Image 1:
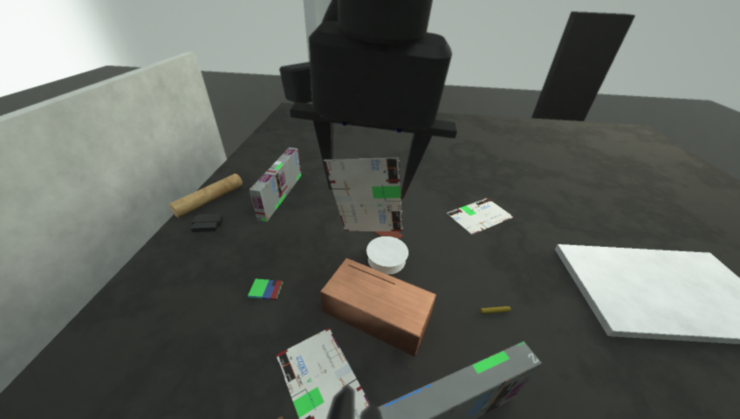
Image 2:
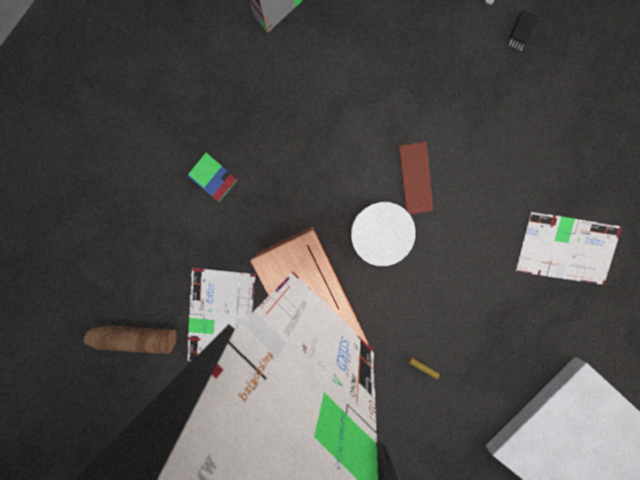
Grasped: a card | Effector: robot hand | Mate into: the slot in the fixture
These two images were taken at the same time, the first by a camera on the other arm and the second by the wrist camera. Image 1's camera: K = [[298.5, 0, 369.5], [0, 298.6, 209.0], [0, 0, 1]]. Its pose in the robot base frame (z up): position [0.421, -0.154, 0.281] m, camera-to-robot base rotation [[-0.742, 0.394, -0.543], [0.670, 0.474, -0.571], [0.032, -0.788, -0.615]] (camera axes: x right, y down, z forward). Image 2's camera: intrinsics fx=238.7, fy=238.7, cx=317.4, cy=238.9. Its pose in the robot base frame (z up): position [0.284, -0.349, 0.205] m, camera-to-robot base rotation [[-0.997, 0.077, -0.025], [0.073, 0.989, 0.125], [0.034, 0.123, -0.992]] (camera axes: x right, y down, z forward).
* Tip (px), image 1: (373, 230)
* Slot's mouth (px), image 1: (371, 274)
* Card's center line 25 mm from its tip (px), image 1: (370, 213)
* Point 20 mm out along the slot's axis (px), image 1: (371, 261)
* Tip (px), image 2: (332, 310)
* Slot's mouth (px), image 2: (323, 277)
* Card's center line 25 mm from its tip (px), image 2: (322, 341)
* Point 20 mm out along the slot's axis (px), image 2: (325, 286)
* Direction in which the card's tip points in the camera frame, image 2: [0.20, -0.18, 0.96]
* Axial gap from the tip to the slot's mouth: 60.0 mm
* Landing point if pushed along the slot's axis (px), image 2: (324, 276)
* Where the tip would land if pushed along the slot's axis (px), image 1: (371, 273)

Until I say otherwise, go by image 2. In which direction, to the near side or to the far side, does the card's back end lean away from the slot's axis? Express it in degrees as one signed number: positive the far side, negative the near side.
1

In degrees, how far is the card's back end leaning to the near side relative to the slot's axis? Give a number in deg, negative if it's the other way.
-1

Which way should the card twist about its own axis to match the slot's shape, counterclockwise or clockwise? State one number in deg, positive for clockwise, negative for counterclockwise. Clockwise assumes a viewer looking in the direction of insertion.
21

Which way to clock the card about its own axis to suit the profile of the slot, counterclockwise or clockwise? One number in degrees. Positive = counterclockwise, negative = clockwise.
-21

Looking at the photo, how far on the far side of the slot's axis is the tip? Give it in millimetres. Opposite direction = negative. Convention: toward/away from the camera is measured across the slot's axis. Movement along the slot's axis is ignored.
-0.9

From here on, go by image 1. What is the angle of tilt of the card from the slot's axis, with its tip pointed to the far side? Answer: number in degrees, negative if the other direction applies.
12

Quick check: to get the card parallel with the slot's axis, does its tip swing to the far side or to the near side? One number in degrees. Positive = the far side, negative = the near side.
-12
